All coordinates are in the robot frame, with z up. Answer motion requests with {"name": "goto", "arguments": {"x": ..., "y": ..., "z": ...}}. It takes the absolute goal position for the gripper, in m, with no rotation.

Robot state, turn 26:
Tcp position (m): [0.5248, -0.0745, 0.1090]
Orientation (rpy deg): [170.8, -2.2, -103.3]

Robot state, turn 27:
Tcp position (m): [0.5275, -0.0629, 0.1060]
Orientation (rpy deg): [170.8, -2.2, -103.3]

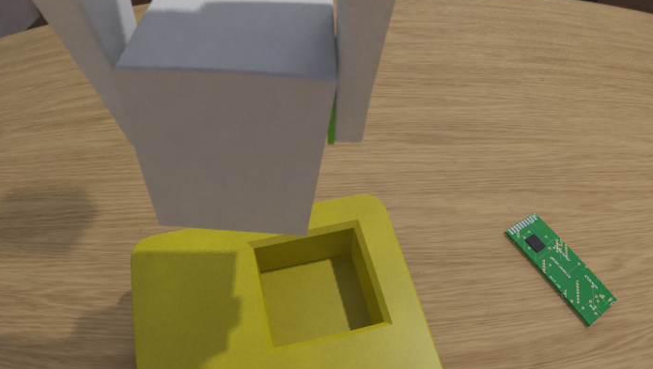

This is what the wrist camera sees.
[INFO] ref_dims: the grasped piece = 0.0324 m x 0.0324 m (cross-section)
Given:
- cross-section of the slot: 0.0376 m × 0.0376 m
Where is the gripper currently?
[0.5275, -0.0629, 0.1060]
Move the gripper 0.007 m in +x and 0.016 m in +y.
{"name": "goto", "arguments": {"x": 0.5345, "y": -0.0469, "z": 0.1060}}
